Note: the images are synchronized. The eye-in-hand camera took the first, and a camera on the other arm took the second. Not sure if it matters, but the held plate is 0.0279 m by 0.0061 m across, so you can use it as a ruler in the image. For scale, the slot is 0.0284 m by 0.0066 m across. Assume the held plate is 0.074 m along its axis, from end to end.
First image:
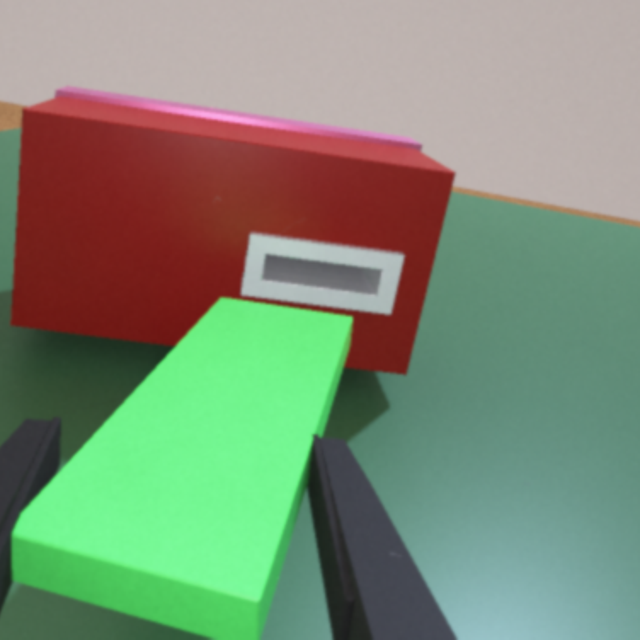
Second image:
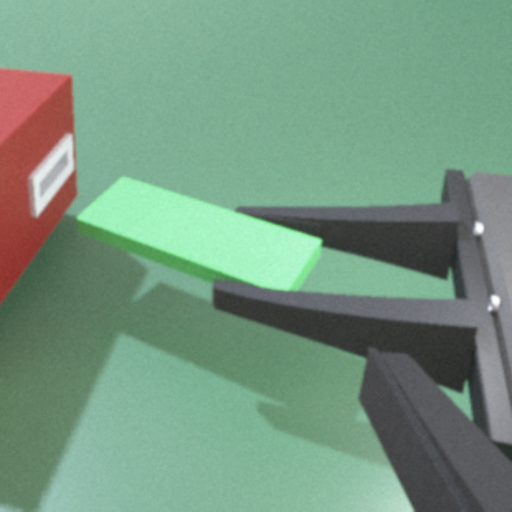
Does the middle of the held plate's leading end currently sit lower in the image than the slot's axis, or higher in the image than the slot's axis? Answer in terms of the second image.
lower

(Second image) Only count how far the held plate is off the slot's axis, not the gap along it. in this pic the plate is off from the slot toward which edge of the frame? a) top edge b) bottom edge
b

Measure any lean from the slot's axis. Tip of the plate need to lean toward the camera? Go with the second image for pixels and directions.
Yes

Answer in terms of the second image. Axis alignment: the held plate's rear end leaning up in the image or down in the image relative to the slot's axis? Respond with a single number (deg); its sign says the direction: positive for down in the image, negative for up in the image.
9

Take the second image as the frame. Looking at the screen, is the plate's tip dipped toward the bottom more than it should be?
No

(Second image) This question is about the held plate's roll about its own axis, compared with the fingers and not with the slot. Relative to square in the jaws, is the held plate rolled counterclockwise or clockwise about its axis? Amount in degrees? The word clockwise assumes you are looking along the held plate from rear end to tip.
counterclockwise, 2°

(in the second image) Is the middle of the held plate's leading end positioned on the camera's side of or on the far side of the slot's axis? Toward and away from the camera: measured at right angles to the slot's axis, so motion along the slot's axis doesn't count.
camera's side

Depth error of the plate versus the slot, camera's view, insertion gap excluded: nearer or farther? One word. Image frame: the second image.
nearer

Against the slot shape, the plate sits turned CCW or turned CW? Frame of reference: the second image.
CCW

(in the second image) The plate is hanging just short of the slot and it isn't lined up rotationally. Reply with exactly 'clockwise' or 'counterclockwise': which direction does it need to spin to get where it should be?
clockwise
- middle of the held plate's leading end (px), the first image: x=284, y=320
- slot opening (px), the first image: x=322, y=275
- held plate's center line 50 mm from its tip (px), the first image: x=205, y=454
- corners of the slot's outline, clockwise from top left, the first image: x=266, y=254, x=382, y=270, x=376, y=295, x=261, y=280
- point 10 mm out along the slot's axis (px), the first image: x=328, y=290
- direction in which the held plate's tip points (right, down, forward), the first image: [0.27, -0.23, 0.93]
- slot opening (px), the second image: x=55, y=173
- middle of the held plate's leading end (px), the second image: x=100, y=203
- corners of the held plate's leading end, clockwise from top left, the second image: x=75, y=217, x=122, y=176, x=123, y=190, x=77, y=232
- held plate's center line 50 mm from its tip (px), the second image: x=229, y=248
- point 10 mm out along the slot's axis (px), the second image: x=80, y=176
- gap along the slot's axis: 21.1 mm
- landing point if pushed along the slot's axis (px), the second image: x=44, y=195
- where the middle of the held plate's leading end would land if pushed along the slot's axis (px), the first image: x=277, y=284
